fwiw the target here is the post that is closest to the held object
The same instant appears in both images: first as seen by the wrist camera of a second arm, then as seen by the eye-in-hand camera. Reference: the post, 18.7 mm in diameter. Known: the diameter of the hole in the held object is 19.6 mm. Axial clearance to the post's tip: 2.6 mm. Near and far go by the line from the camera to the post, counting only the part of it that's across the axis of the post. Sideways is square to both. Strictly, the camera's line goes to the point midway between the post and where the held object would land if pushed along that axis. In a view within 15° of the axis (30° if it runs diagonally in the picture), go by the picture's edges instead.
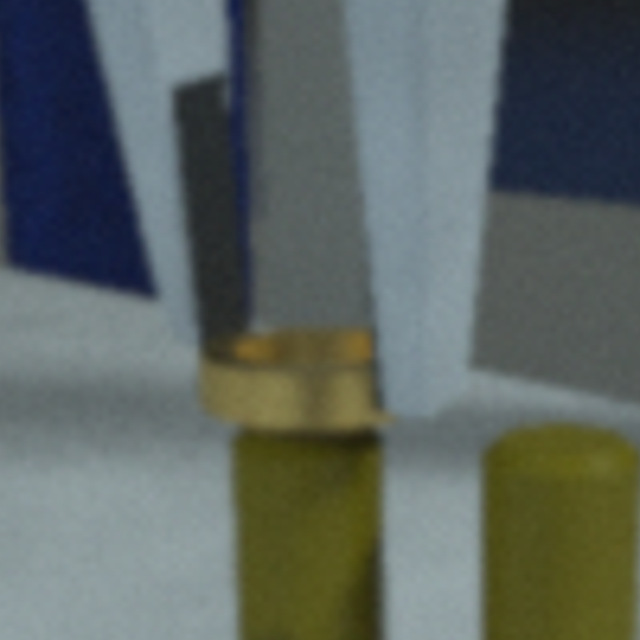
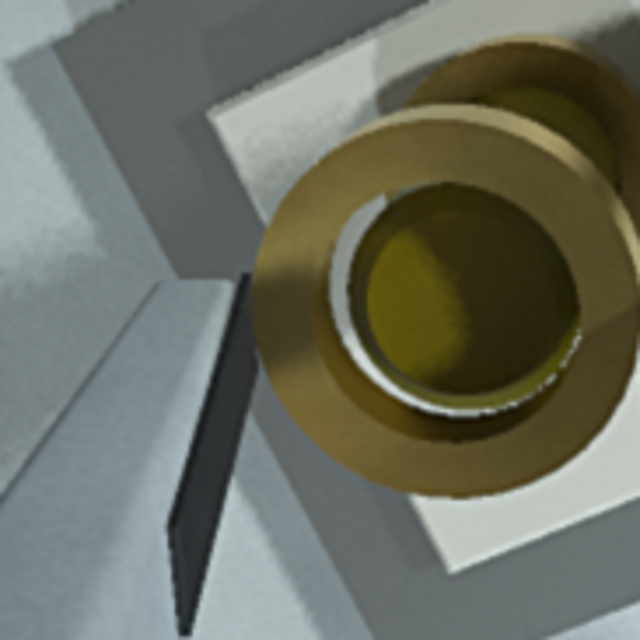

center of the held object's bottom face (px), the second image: [457, 291]
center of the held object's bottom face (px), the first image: [317, 401]

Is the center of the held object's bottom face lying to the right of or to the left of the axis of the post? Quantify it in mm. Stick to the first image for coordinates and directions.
right, 1 mm

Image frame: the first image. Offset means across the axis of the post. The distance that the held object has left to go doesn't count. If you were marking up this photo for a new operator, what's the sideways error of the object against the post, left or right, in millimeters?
Right, 1 mm
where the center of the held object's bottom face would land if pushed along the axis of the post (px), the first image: [317, 421]
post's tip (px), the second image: [460, 305]
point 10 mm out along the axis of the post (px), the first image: [304, 342]
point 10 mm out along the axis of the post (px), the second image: [441, 342]
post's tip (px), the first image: [306, 424]
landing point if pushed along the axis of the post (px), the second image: [462, 283]
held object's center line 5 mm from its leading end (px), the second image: [448, 309]
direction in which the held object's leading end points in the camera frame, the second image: [0.11, -0.31, 0.94]

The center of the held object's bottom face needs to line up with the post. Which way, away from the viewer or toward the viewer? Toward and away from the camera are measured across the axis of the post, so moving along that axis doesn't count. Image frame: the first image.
toward

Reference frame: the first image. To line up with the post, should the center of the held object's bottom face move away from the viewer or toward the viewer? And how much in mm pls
toward, 1 mm
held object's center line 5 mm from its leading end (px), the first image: [316, 360]
